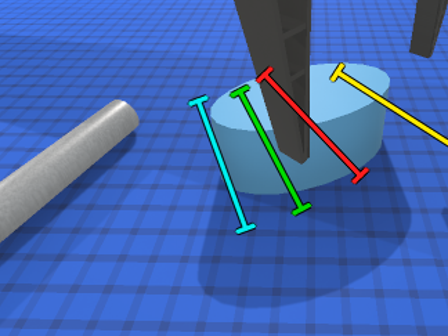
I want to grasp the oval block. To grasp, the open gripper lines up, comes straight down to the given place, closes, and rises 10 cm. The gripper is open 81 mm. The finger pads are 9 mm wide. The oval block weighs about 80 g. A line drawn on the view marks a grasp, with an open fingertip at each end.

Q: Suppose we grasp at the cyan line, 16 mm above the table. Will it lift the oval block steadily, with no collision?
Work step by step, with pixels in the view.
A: Open fingertips: [198, 100] and [245, 228]
Way in: clear.
The fingers overlap it by 18 mm from their tips.
They meet a corner or a slope.
That's too steep for friction to hold.
Answer: No
